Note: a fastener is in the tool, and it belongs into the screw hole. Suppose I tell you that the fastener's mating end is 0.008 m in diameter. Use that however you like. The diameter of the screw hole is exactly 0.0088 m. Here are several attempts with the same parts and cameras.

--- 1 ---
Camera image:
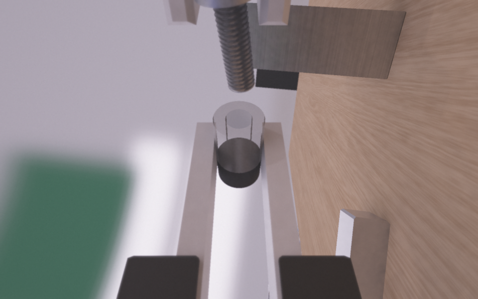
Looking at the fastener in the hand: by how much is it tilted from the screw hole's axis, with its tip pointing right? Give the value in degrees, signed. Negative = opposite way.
7
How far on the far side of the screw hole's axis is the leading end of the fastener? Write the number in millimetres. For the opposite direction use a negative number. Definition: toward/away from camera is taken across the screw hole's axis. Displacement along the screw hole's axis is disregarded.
1.5
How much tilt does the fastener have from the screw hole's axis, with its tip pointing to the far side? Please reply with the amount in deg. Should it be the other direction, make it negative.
-1
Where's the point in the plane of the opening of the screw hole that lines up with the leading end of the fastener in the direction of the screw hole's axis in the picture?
(241, 115)

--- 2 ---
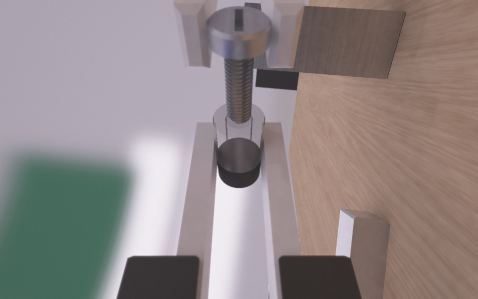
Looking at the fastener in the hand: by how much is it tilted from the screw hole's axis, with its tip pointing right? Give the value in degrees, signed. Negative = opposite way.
0
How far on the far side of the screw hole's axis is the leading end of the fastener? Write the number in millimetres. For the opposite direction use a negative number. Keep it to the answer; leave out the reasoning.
0.0
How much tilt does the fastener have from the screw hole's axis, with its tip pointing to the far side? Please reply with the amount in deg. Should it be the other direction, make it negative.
0
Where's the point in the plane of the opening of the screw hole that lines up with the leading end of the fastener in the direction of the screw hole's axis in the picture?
(239, 118)

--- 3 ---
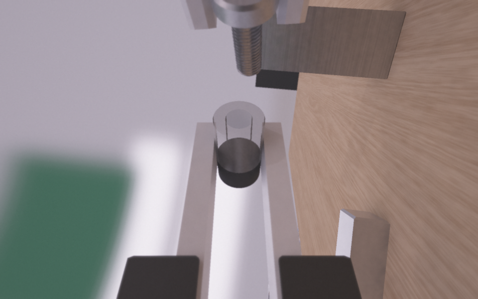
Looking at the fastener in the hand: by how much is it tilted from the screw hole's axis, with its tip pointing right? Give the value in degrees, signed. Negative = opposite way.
4
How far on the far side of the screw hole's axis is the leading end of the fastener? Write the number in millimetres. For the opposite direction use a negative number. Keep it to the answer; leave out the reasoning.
11.3
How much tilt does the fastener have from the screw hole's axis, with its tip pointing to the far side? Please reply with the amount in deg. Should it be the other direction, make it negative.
21
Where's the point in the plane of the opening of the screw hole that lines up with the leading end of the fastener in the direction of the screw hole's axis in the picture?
(248, 95)

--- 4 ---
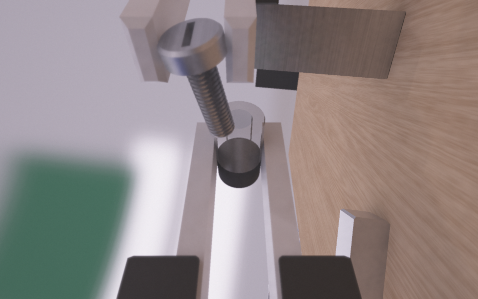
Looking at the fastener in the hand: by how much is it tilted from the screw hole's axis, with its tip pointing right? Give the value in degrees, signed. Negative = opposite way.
11
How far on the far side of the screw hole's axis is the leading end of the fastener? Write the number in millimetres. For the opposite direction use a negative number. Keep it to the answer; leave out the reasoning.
-5.7
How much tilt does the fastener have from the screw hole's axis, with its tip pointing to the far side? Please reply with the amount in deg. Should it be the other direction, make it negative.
-1
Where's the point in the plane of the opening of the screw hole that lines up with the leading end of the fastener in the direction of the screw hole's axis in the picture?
(222, 132)

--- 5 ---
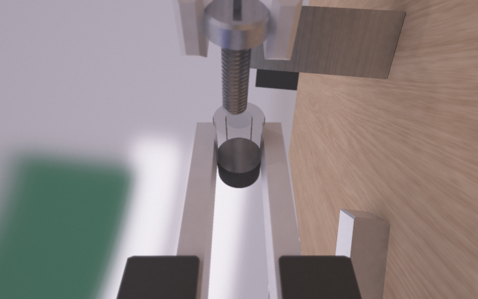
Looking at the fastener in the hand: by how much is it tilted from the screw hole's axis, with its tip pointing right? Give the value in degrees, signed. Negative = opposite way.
-2
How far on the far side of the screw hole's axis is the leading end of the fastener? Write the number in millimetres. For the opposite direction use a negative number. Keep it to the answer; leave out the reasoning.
2.1
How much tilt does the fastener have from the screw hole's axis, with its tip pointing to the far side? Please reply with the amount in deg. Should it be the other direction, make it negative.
2
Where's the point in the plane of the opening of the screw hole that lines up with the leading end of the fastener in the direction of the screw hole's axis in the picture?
(234, 114)

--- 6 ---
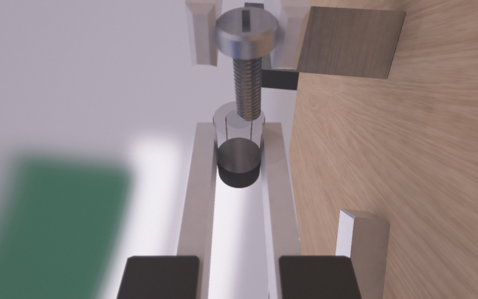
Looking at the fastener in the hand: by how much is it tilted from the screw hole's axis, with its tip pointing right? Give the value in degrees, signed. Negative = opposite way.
3
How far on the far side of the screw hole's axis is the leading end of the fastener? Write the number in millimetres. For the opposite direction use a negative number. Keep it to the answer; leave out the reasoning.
2.3
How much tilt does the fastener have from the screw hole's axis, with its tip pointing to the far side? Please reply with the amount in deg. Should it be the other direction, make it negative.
1
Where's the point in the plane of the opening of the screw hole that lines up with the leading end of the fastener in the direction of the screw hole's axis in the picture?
(248, 113)

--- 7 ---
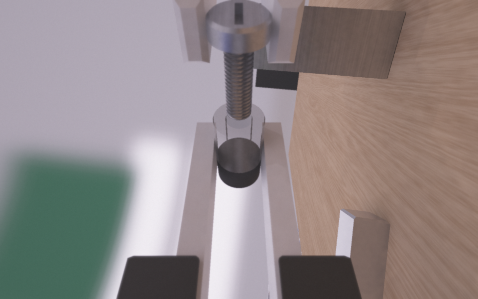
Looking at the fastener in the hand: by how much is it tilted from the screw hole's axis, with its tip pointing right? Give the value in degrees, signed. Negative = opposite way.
0
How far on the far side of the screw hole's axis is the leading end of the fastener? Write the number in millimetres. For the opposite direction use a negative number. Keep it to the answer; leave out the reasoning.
0.0
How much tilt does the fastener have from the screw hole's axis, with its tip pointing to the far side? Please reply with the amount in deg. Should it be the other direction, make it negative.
0
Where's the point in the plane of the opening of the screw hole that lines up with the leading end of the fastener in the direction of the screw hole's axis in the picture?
(238, 118)

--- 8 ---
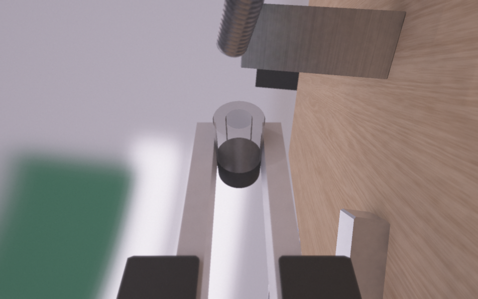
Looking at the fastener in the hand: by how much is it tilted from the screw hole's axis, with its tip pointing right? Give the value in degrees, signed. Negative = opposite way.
-12
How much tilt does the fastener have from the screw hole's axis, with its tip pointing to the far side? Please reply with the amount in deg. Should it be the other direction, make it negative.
18
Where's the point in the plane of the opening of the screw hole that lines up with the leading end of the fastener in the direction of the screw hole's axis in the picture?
(233, 118)
